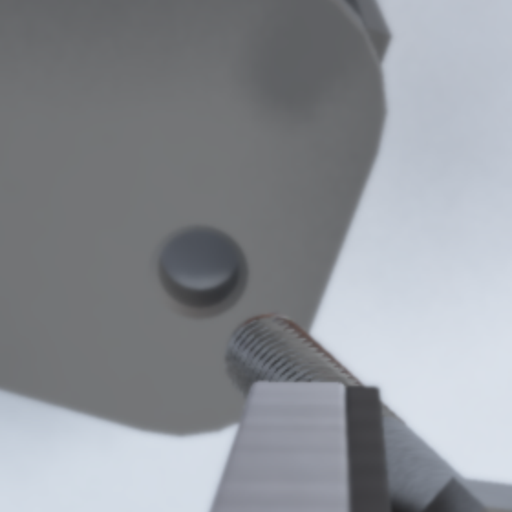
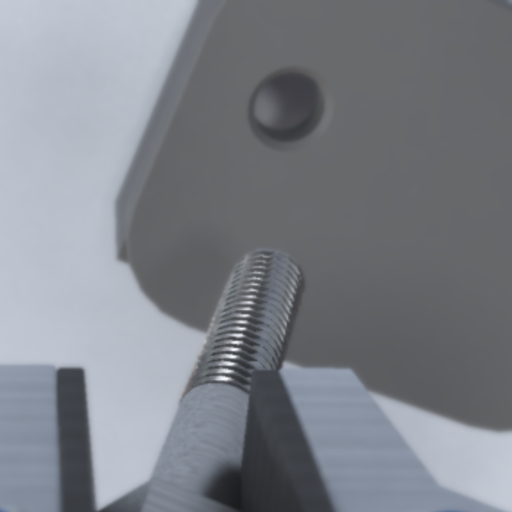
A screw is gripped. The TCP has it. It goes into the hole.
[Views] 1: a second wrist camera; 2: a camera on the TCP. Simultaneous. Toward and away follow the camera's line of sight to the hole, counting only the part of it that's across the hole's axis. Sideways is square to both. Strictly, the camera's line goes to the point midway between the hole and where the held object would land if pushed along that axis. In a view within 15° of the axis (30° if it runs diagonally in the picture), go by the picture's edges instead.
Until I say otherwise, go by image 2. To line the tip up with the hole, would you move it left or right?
right

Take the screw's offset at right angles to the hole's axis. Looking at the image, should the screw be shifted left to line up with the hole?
No

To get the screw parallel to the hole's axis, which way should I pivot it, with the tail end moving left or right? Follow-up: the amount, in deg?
16° right

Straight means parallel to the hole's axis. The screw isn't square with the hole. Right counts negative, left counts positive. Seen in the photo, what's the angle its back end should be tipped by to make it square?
-16°

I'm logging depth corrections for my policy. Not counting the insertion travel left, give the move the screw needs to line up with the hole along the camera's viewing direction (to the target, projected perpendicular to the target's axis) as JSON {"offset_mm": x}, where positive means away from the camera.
{"offset_mm": -3.6}

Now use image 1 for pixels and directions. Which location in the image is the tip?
[266, 354]

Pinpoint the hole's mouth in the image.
[198, 272]

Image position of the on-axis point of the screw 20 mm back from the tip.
[341, 433]

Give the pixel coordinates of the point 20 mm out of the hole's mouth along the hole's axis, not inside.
[195, 343]

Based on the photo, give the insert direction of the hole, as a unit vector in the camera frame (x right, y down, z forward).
[-0.06, -0.47, 0.88]

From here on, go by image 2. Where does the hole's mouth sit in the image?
[290, 109]

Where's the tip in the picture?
[268, 280]

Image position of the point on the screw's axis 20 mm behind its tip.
[234, 379]

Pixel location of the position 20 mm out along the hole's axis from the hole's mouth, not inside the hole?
[313, 157]

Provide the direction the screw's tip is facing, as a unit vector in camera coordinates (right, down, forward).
[0.30, -0.56, 0.77]

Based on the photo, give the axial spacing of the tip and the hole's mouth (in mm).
39.6

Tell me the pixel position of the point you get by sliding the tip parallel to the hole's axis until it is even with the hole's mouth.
[233, 162]

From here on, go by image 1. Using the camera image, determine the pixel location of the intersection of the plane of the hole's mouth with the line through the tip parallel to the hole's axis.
[258, 209]
